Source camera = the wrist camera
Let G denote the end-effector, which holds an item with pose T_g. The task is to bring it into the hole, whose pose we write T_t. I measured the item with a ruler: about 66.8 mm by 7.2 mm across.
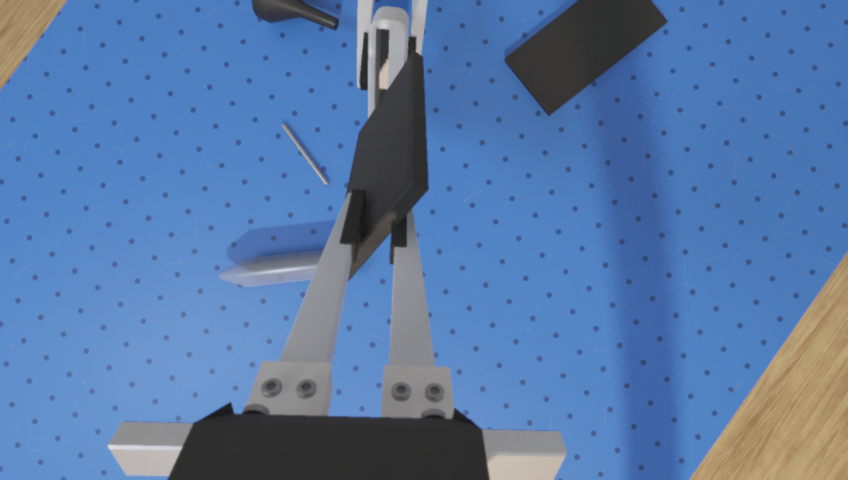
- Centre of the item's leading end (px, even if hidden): (389, 96)
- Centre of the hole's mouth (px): (381, 84)
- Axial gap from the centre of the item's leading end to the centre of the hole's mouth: 12 mm
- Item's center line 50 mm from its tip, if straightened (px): (385, 125)
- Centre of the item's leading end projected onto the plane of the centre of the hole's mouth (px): (389, 90)
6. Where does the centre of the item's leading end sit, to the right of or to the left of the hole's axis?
Right
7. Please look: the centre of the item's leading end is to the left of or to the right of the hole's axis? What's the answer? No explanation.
Right
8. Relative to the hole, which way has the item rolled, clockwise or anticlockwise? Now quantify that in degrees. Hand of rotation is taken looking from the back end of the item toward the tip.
Clockwise, 30.2°
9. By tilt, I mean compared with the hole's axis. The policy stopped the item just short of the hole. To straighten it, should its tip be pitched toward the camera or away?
Its tip should be pitched away from the camera.
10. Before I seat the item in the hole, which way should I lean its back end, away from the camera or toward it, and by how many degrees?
Toward the camera, by 5.7 degrees.
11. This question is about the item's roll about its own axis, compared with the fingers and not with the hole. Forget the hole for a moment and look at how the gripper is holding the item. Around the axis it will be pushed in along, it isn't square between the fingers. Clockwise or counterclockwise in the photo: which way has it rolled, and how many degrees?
clockwise, 30.2 degrees
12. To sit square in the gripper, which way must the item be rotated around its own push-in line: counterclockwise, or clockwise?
It must be rotated counterclockwise, by 30.2 degrees.
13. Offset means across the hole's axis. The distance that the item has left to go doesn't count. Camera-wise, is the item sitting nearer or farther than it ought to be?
farther
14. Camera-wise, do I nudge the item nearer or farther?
nearer
